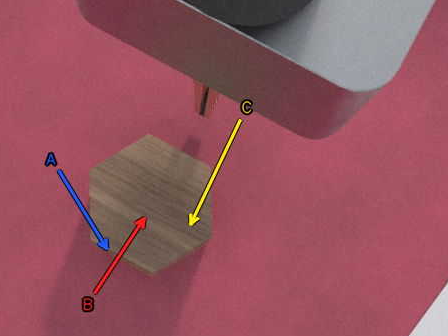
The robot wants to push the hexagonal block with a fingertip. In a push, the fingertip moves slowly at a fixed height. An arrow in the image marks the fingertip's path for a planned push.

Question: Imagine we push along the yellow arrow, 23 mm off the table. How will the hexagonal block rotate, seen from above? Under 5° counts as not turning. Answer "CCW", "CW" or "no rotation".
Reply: CW
